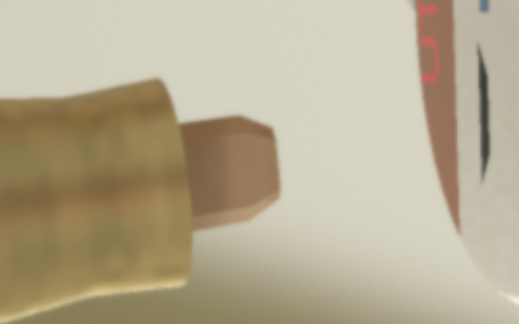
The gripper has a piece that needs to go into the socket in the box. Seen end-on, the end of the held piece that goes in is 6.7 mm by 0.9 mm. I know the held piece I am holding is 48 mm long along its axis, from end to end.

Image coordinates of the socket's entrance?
(484, 114)
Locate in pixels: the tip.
(277, 163)
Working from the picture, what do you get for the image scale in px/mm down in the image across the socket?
15.7
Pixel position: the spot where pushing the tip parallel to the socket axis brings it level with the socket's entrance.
(457, 148)
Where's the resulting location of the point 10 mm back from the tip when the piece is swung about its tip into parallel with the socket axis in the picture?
(88, 180)
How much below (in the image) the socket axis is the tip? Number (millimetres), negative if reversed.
2.1
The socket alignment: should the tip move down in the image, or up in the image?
Up
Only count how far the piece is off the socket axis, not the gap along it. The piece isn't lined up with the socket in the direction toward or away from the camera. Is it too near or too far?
Too far
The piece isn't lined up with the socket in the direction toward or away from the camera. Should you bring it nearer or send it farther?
Nearer
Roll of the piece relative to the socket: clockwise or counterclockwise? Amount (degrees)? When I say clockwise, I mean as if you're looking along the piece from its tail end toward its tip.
Clockwise, 3°
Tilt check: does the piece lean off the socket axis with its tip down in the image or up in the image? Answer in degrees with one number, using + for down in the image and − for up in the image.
-5
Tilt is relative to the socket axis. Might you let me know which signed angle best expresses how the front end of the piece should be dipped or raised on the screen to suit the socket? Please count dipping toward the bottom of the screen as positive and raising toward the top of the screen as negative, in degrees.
+5°
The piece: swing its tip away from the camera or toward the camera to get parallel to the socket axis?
Toward
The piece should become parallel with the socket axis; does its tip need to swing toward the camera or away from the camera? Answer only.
Toward
